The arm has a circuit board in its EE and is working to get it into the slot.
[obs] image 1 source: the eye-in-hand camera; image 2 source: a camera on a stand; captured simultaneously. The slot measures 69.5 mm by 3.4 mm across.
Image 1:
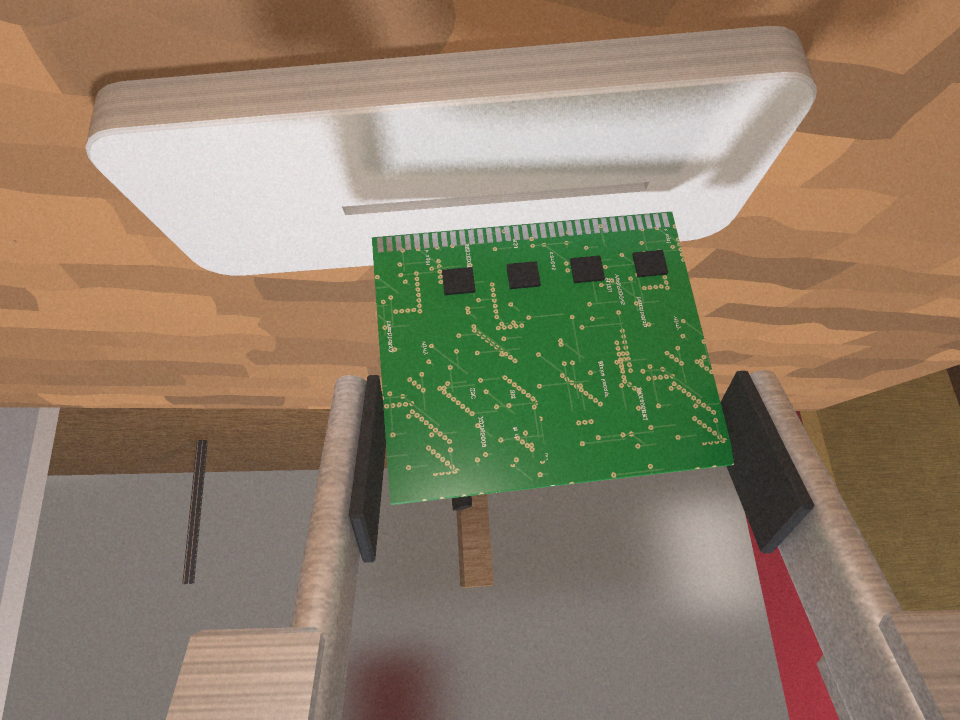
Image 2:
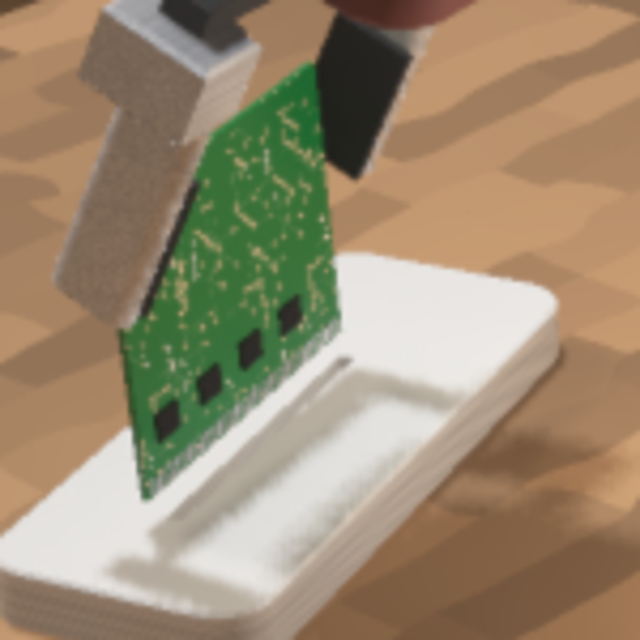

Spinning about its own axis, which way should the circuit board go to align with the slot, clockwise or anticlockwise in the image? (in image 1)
It should go anticlockwise.

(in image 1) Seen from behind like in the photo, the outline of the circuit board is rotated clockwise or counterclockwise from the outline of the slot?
clockwise

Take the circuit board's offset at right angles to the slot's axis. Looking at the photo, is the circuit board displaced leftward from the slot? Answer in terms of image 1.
No

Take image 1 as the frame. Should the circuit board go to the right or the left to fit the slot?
It should go to the left.

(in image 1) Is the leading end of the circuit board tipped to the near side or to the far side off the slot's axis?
Near side

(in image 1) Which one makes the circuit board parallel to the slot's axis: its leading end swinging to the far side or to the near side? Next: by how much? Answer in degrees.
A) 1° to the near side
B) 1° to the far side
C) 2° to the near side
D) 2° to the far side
D

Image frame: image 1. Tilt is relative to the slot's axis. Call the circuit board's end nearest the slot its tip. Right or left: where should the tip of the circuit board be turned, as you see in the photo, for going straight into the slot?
right

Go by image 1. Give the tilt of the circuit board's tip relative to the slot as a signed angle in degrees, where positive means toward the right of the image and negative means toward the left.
-3°
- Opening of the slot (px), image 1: [494, 198]
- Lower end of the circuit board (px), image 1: [524, 225]
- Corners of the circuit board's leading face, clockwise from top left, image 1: [377, 236], [666, 211], [664, 215], [378, 239]
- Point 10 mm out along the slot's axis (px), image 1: [498, 236]
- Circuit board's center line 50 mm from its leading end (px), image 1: [559, 446]
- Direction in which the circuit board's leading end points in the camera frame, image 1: [-0.12, -0.95, 0.29]
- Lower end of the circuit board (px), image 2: [246, 413]
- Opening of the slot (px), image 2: [264, 434]
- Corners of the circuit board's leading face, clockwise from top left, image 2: [145, 497], [332, 333], [339, 335], [152, 499]
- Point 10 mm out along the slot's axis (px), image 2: [261, 387]
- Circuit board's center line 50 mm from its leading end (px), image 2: [216, 172]
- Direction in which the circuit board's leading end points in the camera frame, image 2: [0.08, 0.89, 0.46]
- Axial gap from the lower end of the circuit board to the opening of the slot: 7.5 mm
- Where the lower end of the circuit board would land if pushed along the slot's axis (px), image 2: [248, 448]
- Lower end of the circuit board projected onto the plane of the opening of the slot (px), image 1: [520, 197]

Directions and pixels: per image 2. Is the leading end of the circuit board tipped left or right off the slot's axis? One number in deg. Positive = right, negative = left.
3

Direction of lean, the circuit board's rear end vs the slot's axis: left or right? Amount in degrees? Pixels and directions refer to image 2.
Left, 3°

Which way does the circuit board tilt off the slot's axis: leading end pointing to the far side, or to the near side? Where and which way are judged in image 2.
Far side

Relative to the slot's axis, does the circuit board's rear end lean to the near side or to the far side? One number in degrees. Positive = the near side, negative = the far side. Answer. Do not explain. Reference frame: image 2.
2
